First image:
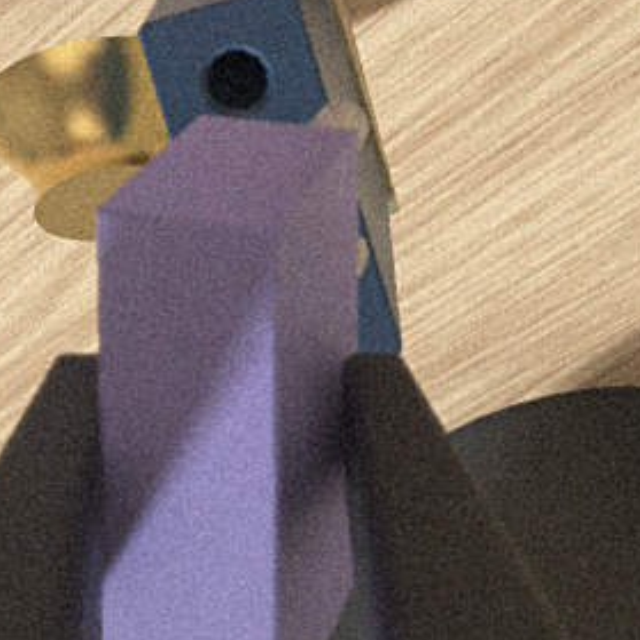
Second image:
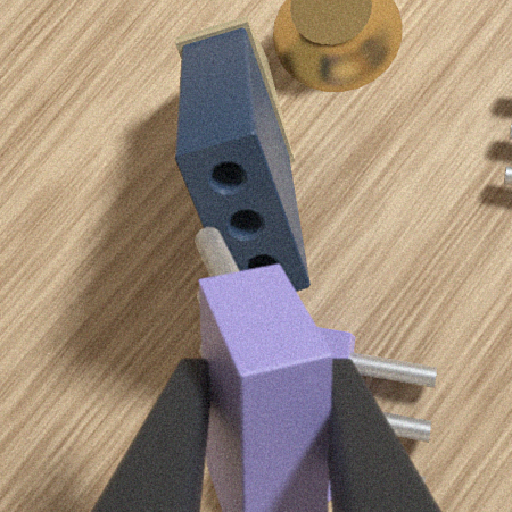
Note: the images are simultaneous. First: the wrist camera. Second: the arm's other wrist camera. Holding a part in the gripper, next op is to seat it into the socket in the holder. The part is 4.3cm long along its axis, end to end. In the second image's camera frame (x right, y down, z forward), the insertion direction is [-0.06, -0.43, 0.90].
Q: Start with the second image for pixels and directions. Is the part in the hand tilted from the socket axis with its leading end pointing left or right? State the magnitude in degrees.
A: 15° left

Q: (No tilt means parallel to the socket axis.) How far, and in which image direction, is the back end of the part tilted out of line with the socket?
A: 15° to the right

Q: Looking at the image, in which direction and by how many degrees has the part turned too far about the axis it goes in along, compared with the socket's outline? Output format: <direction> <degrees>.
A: clockwise 17

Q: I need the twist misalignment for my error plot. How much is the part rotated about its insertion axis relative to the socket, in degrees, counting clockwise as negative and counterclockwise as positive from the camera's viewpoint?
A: -17°

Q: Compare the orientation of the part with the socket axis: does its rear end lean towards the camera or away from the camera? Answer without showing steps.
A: Towards

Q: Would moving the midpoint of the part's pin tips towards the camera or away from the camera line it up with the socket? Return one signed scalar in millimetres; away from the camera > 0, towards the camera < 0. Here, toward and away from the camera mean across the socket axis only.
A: -0.3

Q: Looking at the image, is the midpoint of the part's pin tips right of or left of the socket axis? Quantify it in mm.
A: 7.5 mm left

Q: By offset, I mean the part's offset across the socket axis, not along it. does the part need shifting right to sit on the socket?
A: yes
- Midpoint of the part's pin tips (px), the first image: [343, 251]
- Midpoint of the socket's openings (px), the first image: [270, 191]
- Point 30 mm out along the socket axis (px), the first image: [257, 288]
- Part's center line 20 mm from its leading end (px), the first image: [281, 341]
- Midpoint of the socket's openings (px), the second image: [245, 225]
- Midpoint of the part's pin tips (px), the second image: [209, 294]
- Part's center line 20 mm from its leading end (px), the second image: [240, 364]
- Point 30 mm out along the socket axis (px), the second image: [252, 325]
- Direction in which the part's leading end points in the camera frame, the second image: [-0.31, -0.35, 0.88]
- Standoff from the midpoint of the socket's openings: 20.8 mm
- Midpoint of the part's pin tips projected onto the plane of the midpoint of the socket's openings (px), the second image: [209, 228]
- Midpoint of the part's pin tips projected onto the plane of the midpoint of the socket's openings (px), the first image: [342, 188]

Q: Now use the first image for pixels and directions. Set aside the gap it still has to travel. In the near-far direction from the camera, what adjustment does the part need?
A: Move it farther from the camera.

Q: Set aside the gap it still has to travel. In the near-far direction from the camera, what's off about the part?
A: It's too near the camera.
